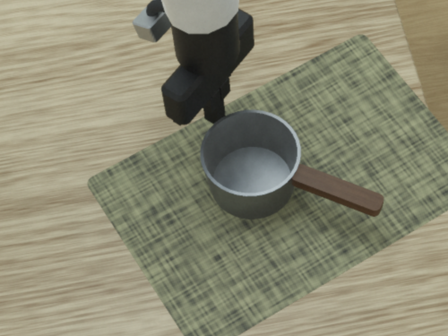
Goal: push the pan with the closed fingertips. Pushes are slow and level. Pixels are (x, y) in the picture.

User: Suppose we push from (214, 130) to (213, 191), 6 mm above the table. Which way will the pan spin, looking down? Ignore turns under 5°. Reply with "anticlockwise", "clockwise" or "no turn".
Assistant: anticlockwise
